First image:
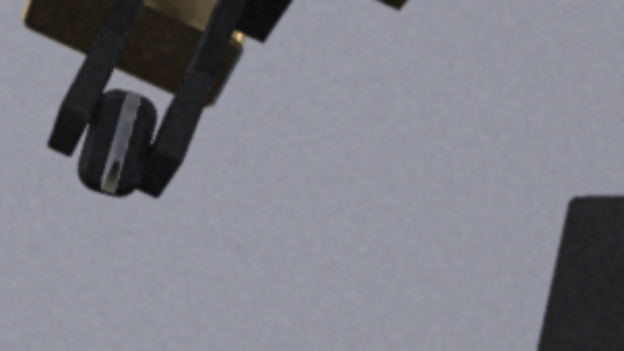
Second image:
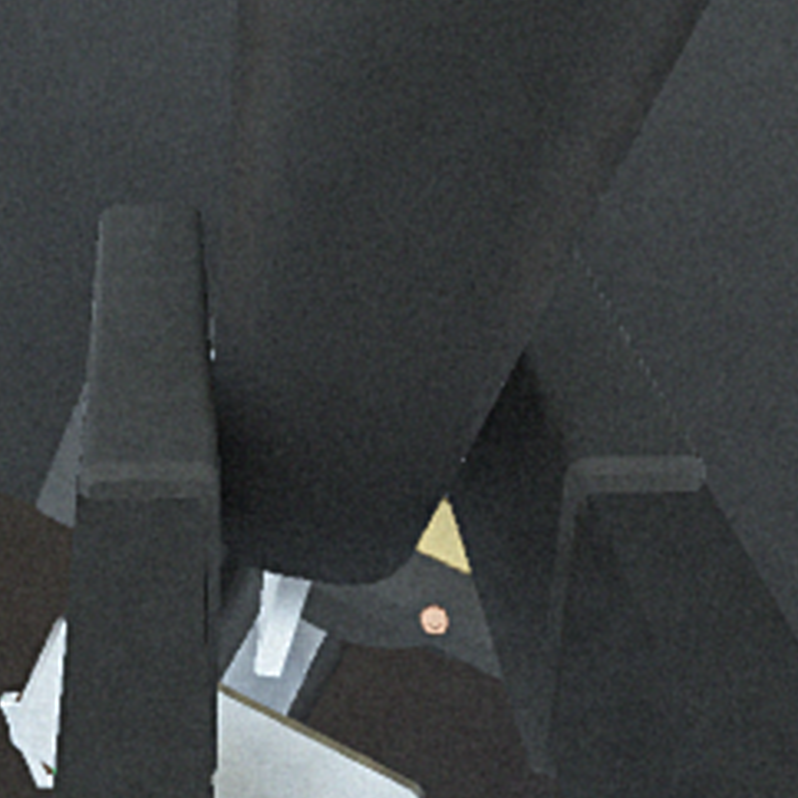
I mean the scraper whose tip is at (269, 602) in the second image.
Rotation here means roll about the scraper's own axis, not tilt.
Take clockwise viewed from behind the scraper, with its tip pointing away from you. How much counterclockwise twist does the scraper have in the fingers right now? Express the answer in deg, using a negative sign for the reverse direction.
-9

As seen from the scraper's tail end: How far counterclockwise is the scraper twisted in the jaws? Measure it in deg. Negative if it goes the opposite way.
-9

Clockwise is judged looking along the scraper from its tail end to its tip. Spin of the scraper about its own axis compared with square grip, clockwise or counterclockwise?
Clockwise

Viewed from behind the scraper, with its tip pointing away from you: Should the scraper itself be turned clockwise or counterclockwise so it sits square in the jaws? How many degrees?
Counterclockwise, 9°
